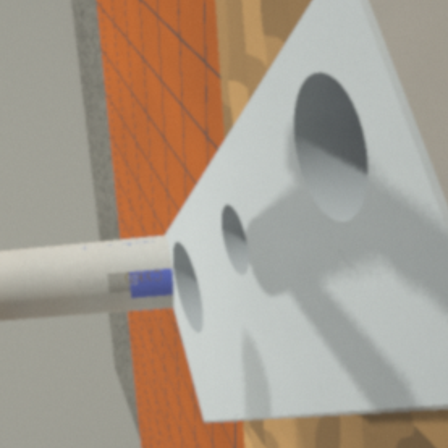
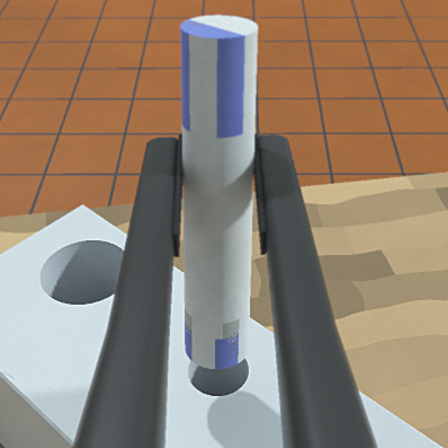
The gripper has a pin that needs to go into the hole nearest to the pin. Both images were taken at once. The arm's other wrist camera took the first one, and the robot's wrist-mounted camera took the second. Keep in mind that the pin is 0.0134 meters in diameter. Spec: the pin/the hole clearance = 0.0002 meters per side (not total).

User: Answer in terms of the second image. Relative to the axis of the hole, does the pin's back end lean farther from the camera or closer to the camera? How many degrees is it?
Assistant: 9.2° farther
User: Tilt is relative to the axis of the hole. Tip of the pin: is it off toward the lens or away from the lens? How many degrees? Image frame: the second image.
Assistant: Toward the lens, 9.2°
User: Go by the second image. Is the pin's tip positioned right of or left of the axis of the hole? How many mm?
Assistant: 0.2 mm left
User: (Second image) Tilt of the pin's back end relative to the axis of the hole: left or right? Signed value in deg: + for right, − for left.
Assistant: +1.6
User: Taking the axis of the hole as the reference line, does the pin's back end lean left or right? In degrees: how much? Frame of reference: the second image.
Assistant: 1.6° right
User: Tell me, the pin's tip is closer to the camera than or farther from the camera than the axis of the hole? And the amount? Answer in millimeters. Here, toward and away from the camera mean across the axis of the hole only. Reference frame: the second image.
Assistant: 5.5 mm closer
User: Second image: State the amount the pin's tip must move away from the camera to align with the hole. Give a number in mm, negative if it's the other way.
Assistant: +5.5
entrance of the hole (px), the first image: (234, 240)
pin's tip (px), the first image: (168, 271)
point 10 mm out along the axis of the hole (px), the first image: (182, 250)
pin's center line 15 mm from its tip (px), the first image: (87, 278)
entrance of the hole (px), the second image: (218, 370)
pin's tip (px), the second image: (216, 346)
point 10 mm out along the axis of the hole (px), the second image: (217, 339)
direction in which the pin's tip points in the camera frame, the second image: [-0.01, 0.92, 0.39]
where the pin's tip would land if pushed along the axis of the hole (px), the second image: (218, 390)
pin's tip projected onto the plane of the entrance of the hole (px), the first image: (245, 256)
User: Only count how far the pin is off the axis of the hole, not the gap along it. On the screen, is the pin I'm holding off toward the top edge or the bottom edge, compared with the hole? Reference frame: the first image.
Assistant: bottom
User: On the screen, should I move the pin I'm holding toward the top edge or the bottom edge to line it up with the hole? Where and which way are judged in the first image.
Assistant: top
